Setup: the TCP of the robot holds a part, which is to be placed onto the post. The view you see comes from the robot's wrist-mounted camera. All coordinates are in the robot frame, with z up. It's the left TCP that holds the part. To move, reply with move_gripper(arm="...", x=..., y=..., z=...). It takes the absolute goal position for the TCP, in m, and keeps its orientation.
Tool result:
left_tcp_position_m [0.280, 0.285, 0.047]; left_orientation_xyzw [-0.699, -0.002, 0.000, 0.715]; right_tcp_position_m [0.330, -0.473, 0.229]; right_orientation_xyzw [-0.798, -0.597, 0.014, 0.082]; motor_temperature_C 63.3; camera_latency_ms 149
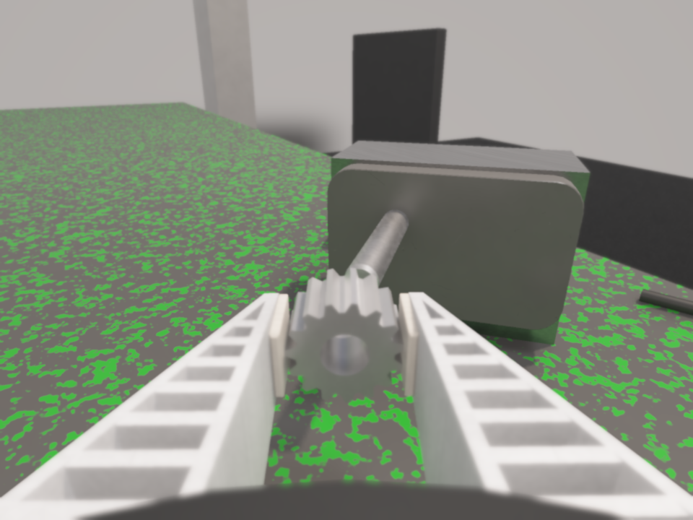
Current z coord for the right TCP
0.229 m
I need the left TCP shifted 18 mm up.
move_gripper(arm="left", x=0.280, y=0.285, z=0.065)
